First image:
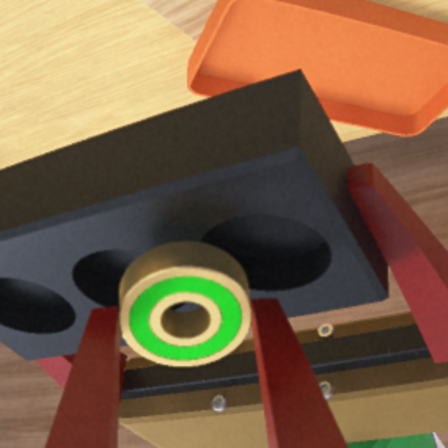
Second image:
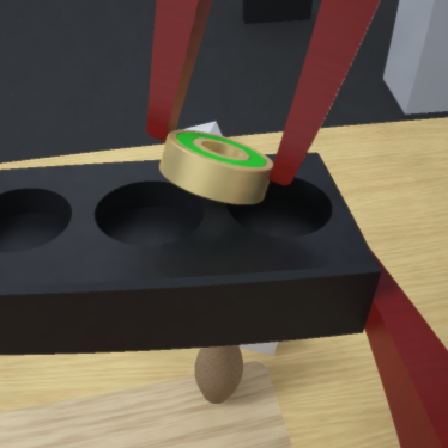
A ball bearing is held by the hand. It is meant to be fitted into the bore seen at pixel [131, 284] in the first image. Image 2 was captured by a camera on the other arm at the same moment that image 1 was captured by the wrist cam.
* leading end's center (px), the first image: (184, 293)
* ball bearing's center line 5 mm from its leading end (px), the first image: (185, 310)
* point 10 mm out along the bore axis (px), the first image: (124, 324)
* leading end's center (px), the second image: (212, 180)
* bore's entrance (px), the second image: (149, 210)
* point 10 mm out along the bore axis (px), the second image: (147, 175)
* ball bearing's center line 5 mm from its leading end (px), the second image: (217, 160)
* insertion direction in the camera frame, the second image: [0.07, 0.82, 0.57]
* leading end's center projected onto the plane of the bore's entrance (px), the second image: (211, 202)
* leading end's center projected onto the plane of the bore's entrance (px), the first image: (187, 266)

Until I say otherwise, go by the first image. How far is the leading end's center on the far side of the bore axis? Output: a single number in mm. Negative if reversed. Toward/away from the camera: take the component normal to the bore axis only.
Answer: -10.4

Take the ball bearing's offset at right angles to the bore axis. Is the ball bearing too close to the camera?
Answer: Yes.

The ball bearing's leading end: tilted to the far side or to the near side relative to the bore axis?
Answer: far side

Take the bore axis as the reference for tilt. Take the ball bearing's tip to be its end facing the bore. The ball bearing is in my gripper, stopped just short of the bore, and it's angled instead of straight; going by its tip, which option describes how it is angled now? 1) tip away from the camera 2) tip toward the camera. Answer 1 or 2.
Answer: 1

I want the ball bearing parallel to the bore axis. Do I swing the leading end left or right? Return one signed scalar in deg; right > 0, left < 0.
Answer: 6

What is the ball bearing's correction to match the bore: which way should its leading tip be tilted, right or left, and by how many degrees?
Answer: Right, 6 degrees

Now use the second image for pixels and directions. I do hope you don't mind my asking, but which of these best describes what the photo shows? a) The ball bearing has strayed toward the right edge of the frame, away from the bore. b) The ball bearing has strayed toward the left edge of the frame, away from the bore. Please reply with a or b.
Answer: a
